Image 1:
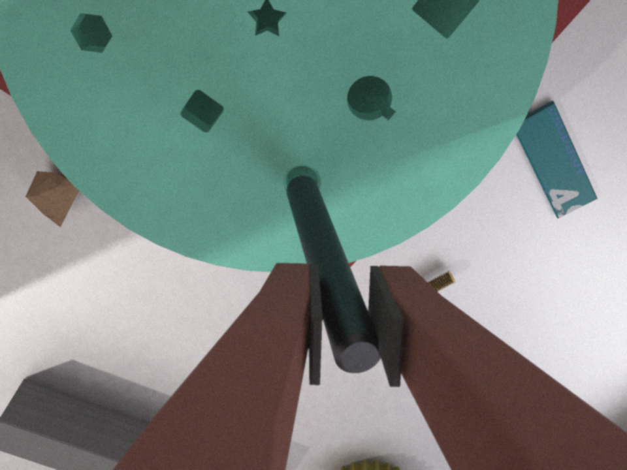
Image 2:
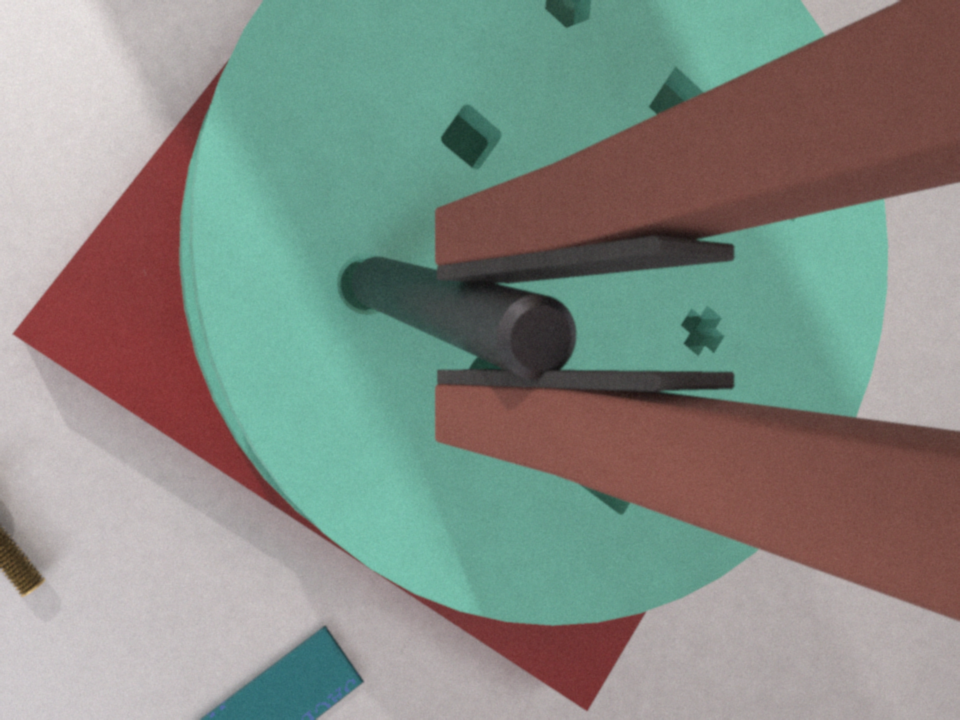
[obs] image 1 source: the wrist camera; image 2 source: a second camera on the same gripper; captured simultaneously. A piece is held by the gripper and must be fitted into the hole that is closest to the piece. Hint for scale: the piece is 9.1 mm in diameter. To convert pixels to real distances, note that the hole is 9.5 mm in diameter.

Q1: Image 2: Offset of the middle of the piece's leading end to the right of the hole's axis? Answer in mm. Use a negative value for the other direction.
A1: 0.2
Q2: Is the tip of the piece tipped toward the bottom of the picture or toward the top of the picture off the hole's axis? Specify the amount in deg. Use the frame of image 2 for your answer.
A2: 9° up
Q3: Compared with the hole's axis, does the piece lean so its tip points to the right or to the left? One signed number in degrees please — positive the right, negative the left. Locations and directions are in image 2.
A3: 1
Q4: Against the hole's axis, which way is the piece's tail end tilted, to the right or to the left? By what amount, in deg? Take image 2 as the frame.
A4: 1° left
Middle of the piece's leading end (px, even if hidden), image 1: (301, 189)
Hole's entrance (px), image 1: (301, 182)
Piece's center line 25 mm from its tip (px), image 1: (315, 228)
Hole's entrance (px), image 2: (367, 284)
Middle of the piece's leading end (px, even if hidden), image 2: (376, 281)
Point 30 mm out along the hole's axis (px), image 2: (413, 270)
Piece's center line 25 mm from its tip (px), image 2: (412, 294)
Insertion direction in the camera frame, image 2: [-0.35, 0.00, 0.94]
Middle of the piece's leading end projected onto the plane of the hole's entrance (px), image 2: (368, 284)
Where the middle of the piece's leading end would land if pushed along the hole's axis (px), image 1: (302, 181)
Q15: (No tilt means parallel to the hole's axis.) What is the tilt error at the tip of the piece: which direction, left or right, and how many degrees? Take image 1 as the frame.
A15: Left, 9°
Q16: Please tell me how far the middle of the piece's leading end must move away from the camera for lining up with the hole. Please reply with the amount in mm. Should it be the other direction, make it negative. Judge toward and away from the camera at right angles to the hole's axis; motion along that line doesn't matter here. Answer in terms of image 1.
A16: 0.2
